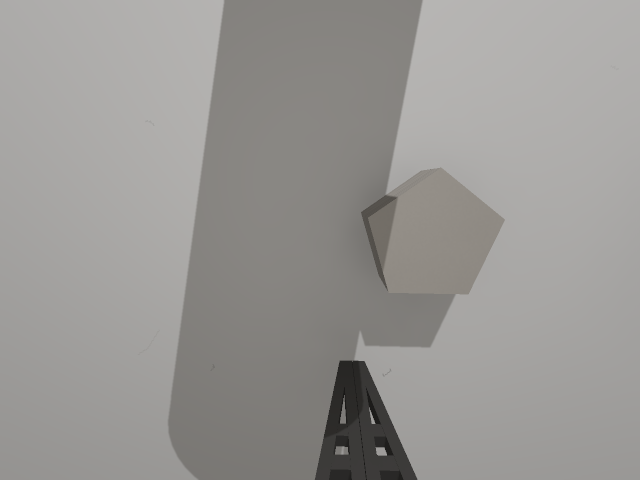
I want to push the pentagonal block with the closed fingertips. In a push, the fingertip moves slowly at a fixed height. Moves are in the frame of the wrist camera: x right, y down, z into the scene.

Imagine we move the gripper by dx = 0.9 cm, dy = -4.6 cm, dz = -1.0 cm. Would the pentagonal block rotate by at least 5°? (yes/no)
yes

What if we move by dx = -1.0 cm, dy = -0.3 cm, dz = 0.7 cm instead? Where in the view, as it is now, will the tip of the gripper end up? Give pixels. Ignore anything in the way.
[325, 348]

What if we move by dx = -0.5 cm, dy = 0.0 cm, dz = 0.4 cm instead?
[338, 360]
